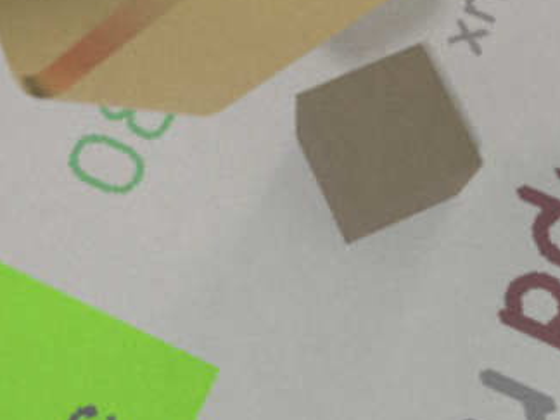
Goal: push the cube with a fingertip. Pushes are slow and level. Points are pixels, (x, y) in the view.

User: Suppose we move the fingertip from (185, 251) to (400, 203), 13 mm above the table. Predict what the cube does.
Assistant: It slides, and turns counterclockwise by about 40° (seen from above).
